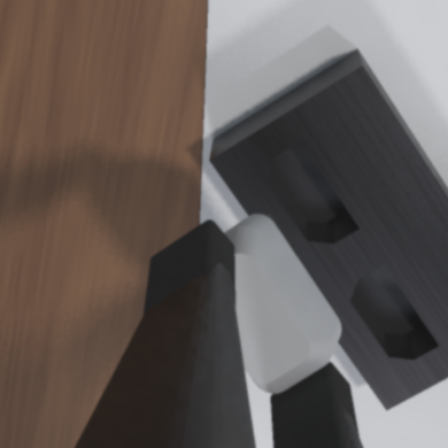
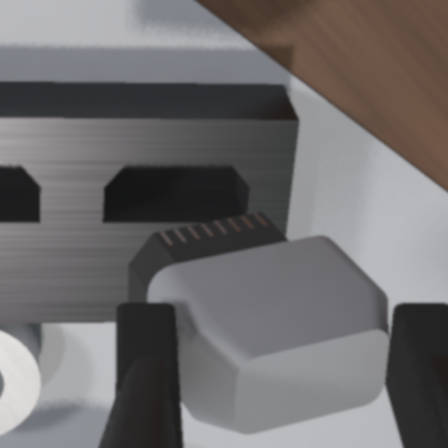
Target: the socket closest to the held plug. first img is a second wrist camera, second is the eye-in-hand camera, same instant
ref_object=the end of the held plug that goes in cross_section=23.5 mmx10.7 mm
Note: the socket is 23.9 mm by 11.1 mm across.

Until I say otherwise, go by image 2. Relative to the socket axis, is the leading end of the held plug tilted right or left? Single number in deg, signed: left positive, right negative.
+16

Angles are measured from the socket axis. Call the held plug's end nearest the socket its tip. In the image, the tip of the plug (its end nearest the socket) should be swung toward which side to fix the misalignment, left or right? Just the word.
right

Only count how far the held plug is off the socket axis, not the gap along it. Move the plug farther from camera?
Yes

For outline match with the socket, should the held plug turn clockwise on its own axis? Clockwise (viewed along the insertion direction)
yes

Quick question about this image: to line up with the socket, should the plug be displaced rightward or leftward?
It should be displaced leftward.

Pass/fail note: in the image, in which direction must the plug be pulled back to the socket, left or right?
Left

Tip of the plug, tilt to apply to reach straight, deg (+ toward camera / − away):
-5°

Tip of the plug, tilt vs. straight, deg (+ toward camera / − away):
5°
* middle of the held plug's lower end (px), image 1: (281, 278)
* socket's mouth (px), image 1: (308, 198)
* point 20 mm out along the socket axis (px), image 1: (311, 235)
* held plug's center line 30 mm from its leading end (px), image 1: (253, 316)
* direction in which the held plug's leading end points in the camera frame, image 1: [0.20, -0.09, 0.98]
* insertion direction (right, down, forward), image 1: [0.05, -0.33, 0.94]
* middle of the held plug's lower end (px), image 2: (206, 254)
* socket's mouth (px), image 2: (176, 193)
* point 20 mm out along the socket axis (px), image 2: (192, 256)
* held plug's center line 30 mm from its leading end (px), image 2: (306, 375)
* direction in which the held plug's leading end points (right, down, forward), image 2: [-0.36, -0.46, 0.81]
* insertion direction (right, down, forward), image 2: [-0.08, -0.47, 0.88]
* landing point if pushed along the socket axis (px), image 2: (179, 153)
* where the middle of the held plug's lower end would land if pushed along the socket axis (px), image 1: (280, 215)
